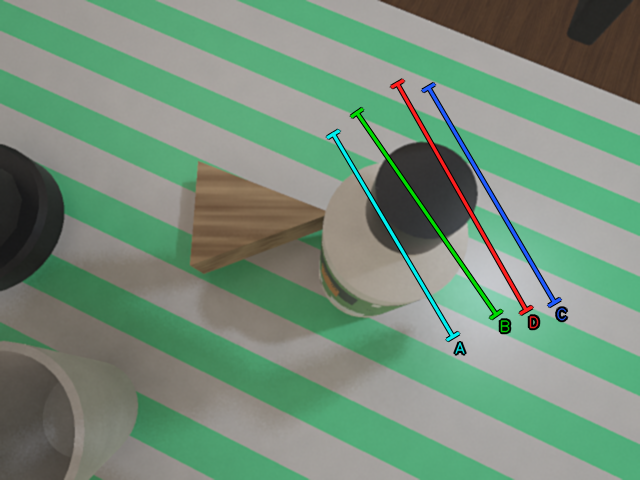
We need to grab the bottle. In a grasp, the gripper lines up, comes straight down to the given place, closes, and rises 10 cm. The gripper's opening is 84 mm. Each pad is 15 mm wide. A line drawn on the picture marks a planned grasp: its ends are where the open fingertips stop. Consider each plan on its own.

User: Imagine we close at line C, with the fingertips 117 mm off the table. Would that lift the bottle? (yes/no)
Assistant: no

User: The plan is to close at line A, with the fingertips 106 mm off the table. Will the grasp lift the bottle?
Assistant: Yes

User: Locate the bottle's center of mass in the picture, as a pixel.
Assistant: (379, 251)

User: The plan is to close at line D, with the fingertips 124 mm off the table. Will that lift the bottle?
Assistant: No.
